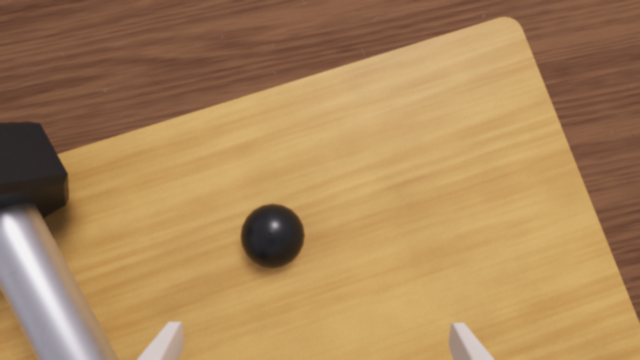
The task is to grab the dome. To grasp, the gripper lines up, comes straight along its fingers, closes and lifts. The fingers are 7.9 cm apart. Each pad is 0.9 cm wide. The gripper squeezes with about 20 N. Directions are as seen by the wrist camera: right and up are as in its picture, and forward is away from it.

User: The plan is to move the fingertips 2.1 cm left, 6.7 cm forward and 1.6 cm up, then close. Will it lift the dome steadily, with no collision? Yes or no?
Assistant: No

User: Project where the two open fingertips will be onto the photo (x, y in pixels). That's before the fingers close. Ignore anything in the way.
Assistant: [181, 245] and [360, 246]

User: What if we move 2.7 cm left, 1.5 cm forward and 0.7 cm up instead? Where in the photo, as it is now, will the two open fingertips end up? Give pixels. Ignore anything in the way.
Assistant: [114, 296] and [354, 297]
